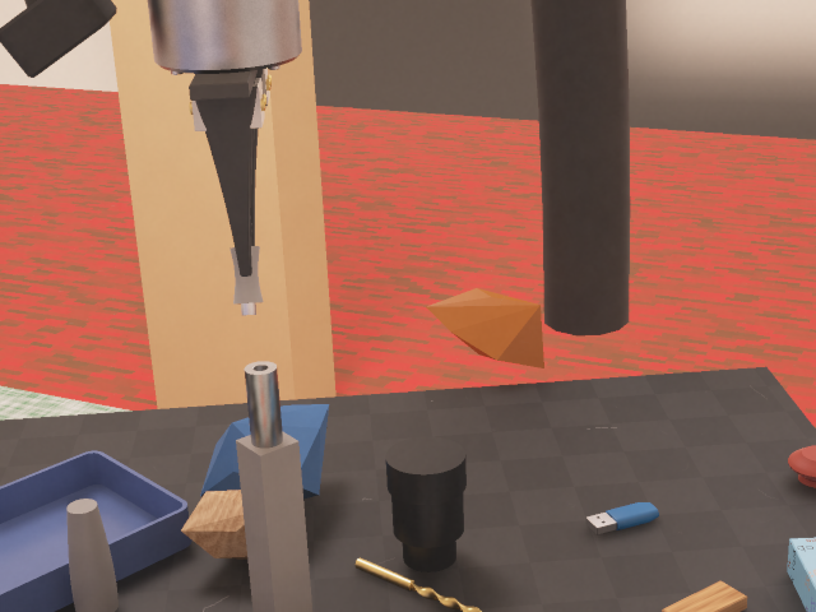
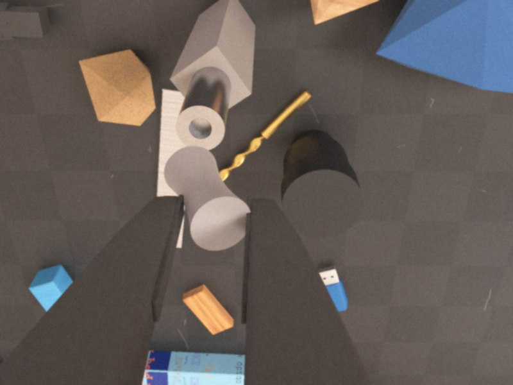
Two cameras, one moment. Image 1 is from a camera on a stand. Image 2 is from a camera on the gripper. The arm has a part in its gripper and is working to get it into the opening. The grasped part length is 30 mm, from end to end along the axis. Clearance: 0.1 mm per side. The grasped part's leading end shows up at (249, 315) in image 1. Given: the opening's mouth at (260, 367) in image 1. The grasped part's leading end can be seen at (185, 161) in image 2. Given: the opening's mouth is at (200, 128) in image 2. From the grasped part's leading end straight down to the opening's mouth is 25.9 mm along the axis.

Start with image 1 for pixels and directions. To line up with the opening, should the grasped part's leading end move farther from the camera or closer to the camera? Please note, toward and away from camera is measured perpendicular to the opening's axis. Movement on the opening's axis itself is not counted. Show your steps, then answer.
Image 1: tip at (249, 315), opening at (260, 367)
Image 2: tip at (185, 161), opening at (200, 128)
Let g be the gap along the axis, d the offset away from image 1's camera, and s the offset to the right in image 1
s ≈ -2.9 mm
In image 1 it looks 23.4 mm out along the axis: 0.91 g + 0.41 d = 23.4
In image 2 it looks -1.6 mm across the axis (right is positive): 0.94 d + 0.35 s = -1.6
Solving: g = 26.0 mm, d = -0.6 mm
So: farther
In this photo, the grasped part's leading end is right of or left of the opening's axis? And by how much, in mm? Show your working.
Tip at (249, 315), opening at (260, 367)
Gap along the axis ≈ 25.9 mm
Pushed straight in, it lands at (254, 369)
Its miss has a component of 6.6 px left
Scale that way ≈ 2.27 px/mm
Offset = 6.6 / 2.27 = 2.9 mm
So: left, 2.9 mm
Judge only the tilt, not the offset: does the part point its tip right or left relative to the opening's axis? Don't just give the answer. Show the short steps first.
Tip at (249, 315)
10 mm back along its center line: (247, 292)
If it were straight, that would be at (247, 293)
The difference has a component of 0.7 px right
At about 2.32 px/mm, that's 0.7 / 2.32 = 0.3 mm
Its tail end leans asin(0.3 / 10) = 2° that way, so its tip points left
So: left
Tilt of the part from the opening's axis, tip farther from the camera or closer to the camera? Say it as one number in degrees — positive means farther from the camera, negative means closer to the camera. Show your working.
If it were straight, the part would be seen about 68° from end-on
It's seen about 90° from end-on
Its tail end leans 90 - 68 = 22° farther from the camera, so its tip points closer to the camera
So: -22
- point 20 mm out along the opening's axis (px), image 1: (256, 326)
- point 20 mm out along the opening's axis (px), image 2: (192, 160)
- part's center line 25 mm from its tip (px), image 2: (214, 212)
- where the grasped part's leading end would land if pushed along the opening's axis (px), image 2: (196, 119)
